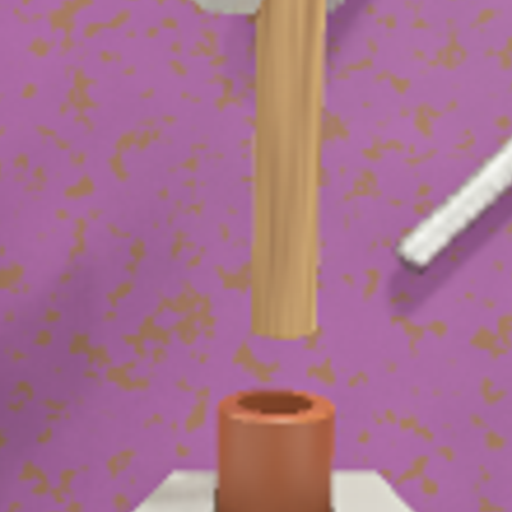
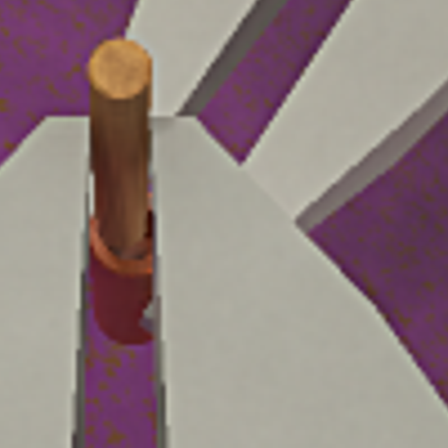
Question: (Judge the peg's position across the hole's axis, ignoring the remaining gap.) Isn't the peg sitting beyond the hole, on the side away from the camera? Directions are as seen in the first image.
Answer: Yes
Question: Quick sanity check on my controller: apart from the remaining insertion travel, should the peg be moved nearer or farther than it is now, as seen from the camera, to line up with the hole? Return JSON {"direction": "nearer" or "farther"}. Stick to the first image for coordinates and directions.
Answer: {"direction": "nearer"}
